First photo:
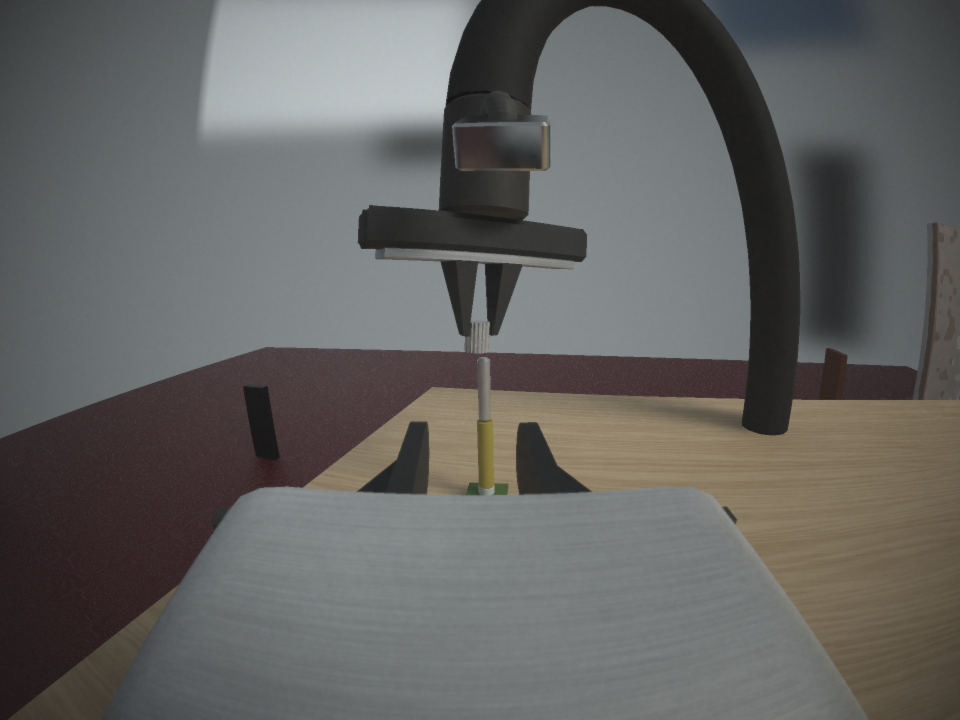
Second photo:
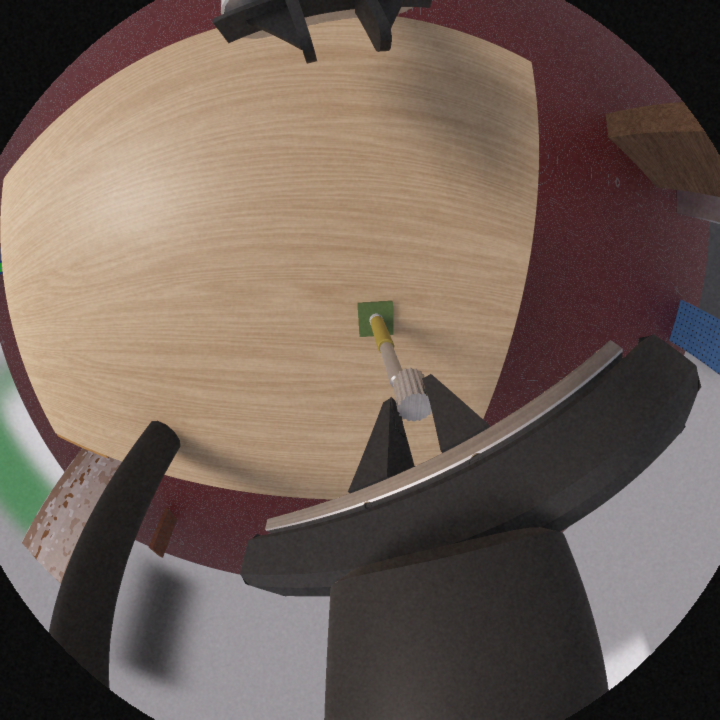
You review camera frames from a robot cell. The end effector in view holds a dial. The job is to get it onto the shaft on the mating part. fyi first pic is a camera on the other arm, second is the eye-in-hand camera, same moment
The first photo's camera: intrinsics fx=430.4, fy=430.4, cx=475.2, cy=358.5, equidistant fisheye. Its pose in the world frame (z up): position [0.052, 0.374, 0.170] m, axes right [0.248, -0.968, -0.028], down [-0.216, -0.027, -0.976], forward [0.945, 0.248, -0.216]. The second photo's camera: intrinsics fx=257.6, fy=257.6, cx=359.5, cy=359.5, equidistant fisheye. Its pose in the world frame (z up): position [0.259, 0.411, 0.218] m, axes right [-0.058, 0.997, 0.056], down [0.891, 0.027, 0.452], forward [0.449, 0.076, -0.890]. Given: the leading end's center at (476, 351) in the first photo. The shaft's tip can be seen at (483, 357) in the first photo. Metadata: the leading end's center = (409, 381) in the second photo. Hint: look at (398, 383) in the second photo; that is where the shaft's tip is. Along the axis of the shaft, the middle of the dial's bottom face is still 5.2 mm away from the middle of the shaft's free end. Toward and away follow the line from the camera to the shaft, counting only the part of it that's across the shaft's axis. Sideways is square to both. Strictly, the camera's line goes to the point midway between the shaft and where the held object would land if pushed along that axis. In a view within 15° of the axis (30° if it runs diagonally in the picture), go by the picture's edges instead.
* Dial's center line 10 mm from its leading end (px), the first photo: (477, 336)
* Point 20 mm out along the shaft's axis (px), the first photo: (482, 328)
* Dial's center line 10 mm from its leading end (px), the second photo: (412, 394)
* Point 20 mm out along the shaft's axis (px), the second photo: (407, 407)
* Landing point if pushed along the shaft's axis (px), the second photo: (406, 376)
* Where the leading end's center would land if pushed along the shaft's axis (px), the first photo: (476, 359)

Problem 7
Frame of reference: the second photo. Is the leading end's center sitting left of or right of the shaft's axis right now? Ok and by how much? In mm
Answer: 5 mm right

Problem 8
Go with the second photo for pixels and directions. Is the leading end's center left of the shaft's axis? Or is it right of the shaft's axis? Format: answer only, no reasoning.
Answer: Right

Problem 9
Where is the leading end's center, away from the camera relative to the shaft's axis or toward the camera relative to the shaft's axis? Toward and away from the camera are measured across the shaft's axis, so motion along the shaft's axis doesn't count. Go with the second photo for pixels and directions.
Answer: Toward

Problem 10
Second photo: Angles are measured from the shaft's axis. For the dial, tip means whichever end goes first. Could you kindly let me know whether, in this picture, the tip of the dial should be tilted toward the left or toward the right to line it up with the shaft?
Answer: The tip should be tilted toward the left.

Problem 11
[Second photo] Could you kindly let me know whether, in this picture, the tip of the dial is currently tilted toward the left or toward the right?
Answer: The tip is tilted toward the right.

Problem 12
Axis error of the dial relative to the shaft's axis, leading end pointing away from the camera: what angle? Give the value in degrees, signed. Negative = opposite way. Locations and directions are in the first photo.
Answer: -2
